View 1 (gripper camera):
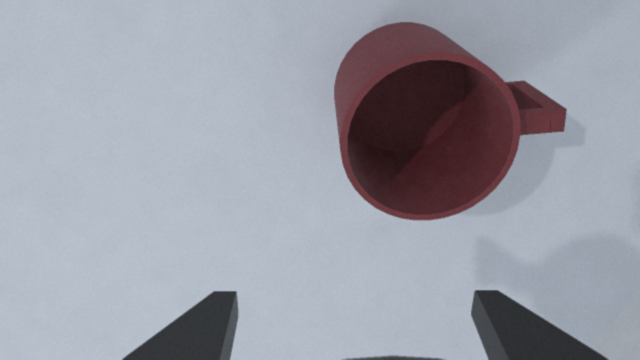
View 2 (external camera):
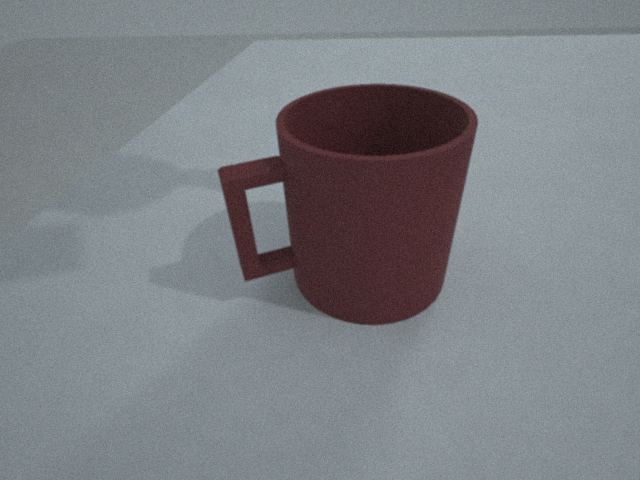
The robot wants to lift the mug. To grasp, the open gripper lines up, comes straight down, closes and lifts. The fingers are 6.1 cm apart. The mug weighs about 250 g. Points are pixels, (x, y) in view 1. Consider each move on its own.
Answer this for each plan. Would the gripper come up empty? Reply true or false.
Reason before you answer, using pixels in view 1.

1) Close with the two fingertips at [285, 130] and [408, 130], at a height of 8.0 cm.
Way in: clear.
The fingers overlap it by 1.1 cm from their tips.
Width at the pads: 0.3 cm
Once gripped, the pads press on it head-on.
Weight: about 250 g
Center of mass: [421, 108], 4.7 cm horizontally from the middle of where it's gripped
The pads can hold that.
Answer: false

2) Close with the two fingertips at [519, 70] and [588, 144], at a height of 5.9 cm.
Way in: clear.
The fingers overlap it by 2.0 cm from their tips.
They meet a corner or a slope.
That's too steep for friction to hold.
Answer: true

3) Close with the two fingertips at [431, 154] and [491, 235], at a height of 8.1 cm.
Way in: clear.
The fingers overlap it by 1.0 cm from their tips.
Width at the pads: 0.4 cm
Once gripped, the pads press on it head-on.
Weight: about 250 g
Center of mass: [421, 108], 4.0 cm horizontally from the middle of where it's gripped
The pads can hold that.
Answer: false
